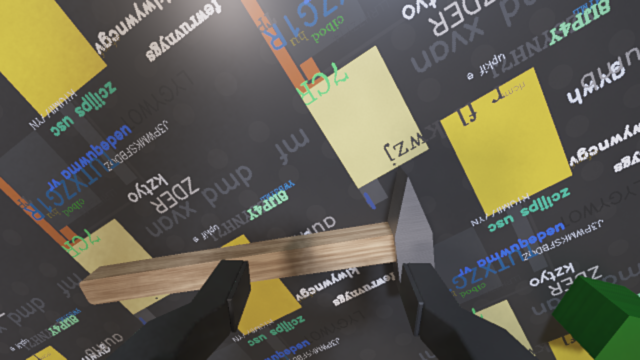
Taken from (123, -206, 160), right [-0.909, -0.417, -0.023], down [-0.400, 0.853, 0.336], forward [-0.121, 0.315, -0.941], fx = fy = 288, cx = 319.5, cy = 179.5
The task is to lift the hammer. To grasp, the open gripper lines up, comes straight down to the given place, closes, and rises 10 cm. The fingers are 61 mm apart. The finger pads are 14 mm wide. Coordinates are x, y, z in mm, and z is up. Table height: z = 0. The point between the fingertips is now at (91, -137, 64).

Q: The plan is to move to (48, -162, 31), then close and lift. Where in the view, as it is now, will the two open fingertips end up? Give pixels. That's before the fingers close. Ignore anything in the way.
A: (364, 226) and (486, 227)

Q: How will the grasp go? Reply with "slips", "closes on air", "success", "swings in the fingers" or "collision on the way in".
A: closes on air

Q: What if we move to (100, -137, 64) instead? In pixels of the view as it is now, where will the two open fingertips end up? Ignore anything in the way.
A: (230, 267) and (382, 270)

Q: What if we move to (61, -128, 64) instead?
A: (308, 315) and (451, 318)
